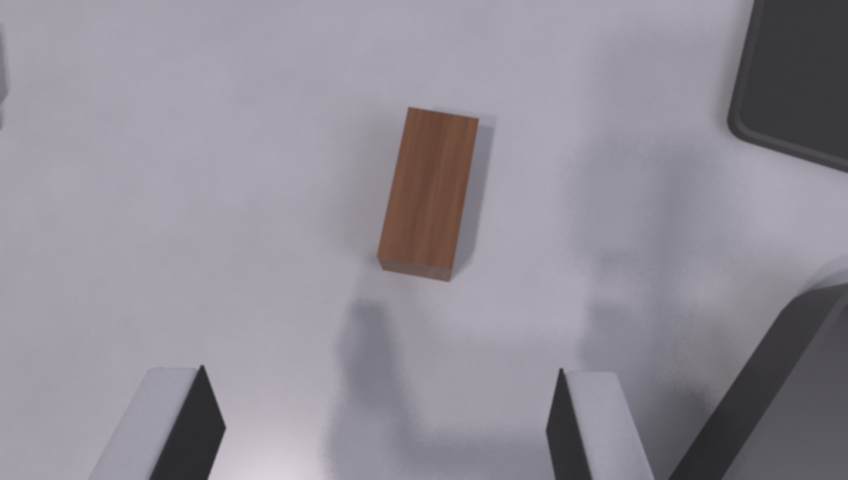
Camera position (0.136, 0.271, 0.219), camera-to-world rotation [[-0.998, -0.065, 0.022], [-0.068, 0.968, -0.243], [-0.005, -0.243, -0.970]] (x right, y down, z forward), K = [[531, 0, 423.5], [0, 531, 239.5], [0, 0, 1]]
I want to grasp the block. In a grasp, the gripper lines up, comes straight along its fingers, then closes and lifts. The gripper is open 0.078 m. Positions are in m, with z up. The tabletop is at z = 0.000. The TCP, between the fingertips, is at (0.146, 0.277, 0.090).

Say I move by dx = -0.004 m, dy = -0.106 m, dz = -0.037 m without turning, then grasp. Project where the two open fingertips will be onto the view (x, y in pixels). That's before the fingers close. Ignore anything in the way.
(318, 77) and (542, 78)

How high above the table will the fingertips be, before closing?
0.053 m

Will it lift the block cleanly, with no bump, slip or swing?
No
